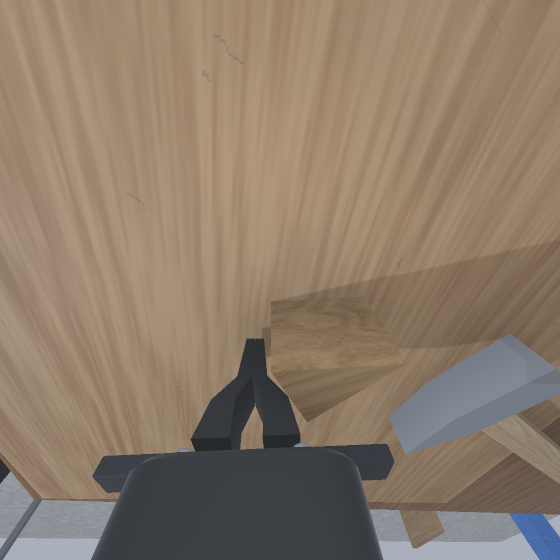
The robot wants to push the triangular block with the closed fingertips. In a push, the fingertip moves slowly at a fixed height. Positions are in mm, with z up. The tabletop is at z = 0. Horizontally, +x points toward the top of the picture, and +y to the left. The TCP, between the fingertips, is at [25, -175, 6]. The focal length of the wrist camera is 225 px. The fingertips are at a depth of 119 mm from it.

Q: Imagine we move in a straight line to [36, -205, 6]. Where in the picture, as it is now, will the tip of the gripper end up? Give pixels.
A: [314, 338]

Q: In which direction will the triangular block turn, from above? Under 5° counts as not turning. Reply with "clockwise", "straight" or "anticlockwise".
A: anticlockwise
